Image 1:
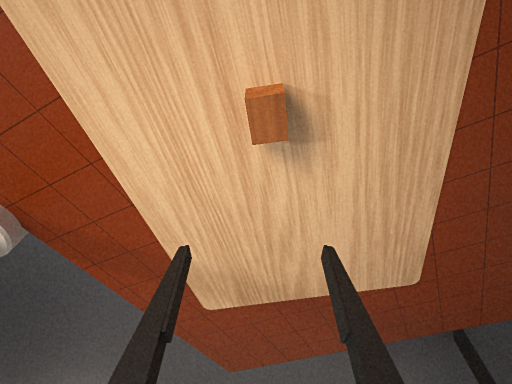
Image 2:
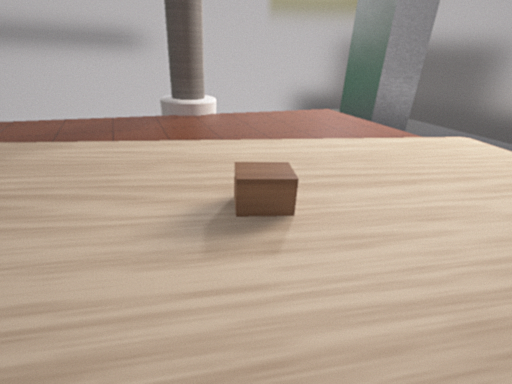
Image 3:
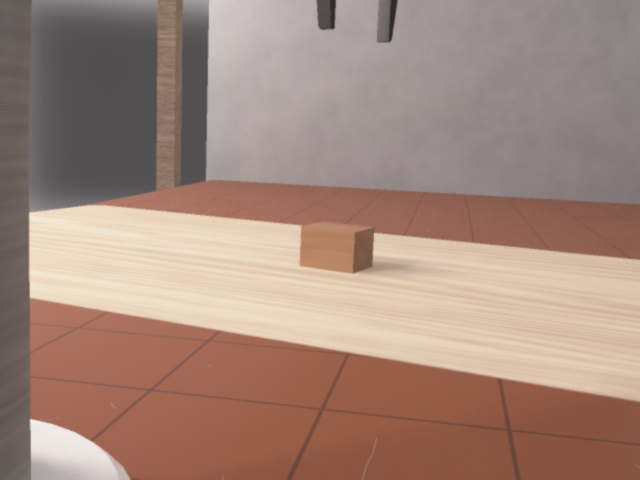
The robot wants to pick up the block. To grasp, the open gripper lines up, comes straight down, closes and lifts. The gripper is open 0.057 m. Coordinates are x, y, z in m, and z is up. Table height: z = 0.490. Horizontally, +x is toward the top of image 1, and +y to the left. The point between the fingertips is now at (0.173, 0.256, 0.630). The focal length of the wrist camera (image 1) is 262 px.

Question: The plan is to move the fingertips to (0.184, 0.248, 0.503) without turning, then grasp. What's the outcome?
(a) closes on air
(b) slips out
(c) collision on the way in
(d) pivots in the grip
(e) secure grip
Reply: e
